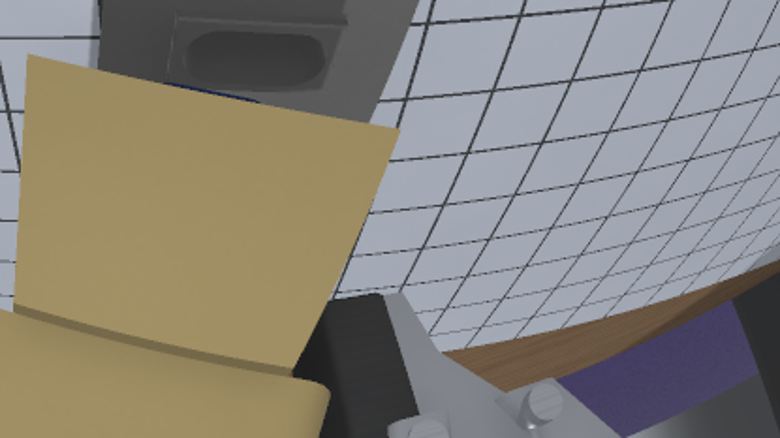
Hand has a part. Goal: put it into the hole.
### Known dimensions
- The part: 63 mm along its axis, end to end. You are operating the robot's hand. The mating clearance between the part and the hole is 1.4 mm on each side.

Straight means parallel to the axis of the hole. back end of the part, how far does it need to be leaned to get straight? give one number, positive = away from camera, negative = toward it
+4°

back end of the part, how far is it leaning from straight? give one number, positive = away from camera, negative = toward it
-4°

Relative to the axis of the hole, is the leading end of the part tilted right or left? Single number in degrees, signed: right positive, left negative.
+11

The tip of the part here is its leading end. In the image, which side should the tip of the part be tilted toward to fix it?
Left

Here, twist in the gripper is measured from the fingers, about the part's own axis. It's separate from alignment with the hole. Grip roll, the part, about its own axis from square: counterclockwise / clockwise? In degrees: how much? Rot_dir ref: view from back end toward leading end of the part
0°

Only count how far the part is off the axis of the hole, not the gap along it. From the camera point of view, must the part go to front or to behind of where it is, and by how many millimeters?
To front, 3.1 mm

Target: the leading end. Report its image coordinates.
[208, 109]

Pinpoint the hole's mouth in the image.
[255, 59]

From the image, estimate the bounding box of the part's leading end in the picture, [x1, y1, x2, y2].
[148, 82, 269, 134]

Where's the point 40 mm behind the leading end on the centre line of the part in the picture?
[148, 347]

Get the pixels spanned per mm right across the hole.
6.5

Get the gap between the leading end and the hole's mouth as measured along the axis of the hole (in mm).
6.0 mm

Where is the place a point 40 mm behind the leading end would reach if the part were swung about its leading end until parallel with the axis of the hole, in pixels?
[218, 357]

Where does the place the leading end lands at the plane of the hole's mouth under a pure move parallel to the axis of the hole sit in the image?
[206, 80]

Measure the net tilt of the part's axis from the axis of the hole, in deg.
12°
